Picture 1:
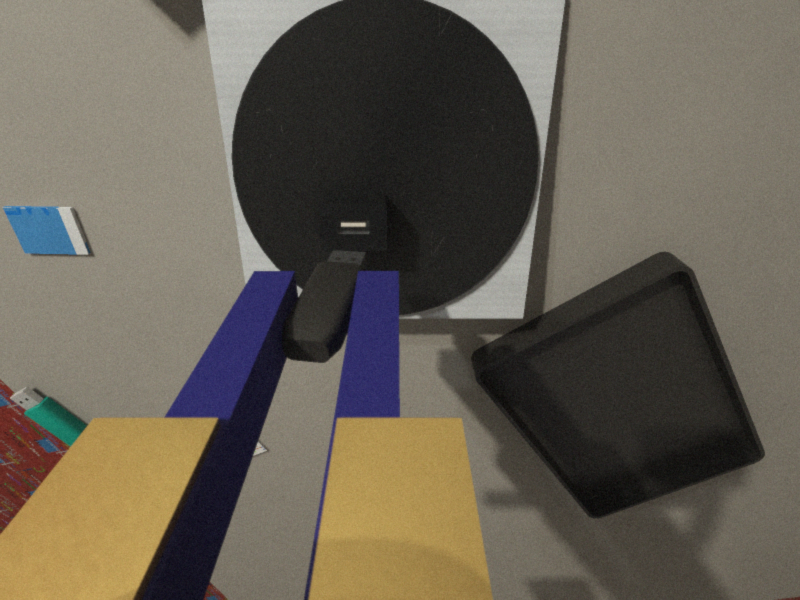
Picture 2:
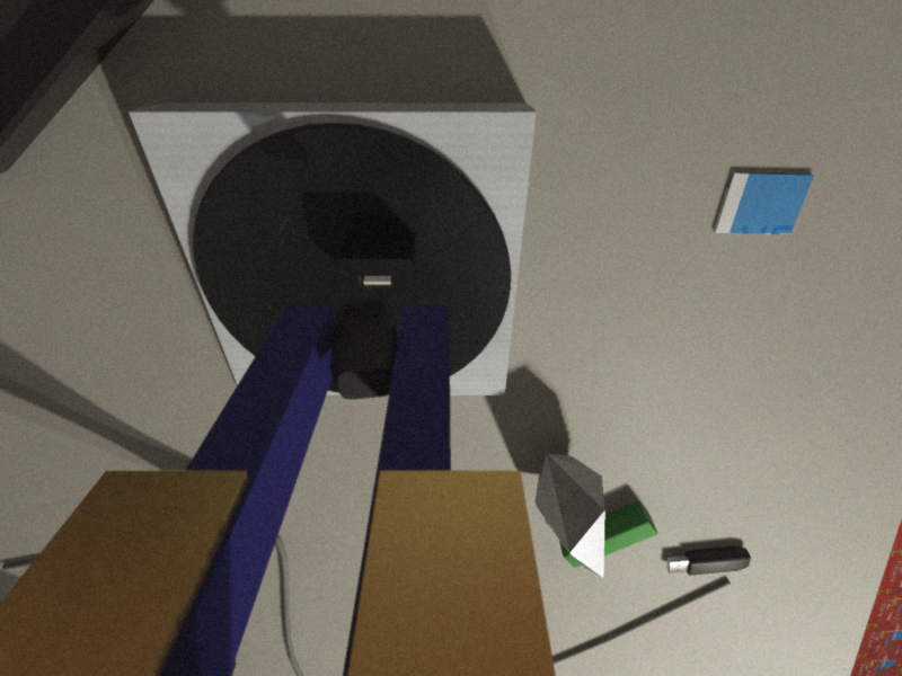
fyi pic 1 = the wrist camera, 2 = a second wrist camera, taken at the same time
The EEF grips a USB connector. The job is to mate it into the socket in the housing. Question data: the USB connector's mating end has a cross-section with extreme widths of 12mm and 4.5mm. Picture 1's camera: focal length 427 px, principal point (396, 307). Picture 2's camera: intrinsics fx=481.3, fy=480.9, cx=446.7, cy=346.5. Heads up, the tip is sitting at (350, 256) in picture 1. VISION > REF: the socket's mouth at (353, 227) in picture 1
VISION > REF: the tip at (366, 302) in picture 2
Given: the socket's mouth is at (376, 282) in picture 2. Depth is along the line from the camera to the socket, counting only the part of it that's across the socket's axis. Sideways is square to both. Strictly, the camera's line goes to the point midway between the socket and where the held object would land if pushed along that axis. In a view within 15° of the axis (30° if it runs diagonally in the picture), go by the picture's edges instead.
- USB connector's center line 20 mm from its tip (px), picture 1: (335, 287)
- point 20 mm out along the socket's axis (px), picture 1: (347, 240)
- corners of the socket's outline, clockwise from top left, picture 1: (336, 220), (369, 220), (369, 233), (337, 233)
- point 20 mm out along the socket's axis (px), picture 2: (369, 315)
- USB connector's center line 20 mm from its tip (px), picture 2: (366, 329)
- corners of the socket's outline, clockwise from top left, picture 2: (358, 275), (393, 275), (394, 288), (359, 288)
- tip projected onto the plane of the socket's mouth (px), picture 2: (373, 268)
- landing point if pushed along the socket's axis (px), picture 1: (355, 241)

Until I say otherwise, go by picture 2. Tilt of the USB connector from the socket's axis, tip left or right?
left

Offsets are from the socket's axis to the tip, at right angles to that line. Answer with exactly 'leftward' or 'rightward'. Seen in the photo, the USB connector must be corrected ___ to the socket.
rightward

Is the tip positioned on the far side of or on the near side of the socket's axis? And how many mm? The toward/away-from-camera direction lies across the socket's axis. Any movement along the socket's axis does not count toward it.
5.2 mm to the near side

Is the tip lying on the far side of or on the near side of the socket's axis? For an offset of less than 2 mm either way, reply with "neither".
near side

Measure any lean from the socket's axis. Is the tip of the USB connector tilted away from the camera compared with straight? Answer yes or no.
yes

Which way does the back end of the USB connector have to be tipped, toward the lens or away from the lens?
Away from the lens

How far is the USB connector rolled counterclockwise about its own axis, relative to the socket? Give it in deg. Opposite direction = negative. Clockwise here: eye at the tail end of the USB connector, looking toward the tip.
0

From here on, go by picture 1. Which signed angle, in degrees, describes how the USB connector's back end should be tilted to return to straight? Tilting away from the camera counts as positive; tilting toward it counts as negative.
-15°

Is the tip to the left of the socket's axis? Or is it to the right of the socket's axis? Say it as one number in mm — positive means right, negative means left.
2.6

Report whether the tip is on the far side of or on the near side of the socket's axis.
far side

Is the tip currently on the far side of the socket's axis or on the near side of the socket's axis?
far side
